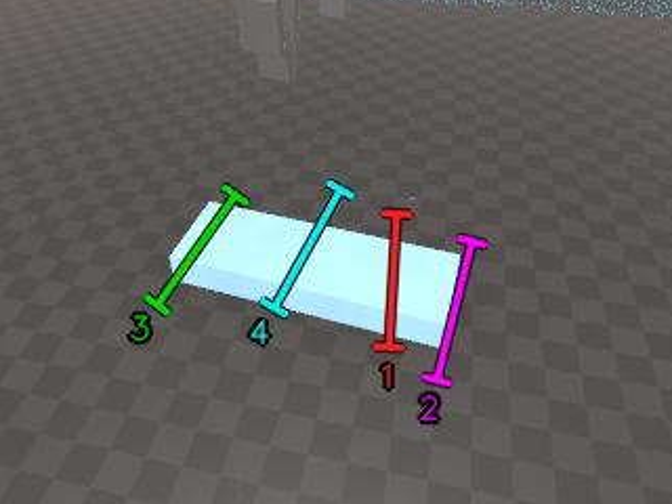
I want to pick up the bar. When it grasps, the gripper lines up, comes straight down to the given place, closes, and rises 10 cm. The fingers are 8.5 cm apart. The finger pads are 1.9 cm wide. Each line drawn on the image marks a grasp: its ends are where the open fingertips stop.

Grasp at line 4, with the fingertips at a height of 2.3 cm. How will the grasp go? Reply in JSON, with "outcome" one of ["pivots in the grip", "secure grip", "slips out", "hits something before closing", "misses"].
{"outcome": "misses"}
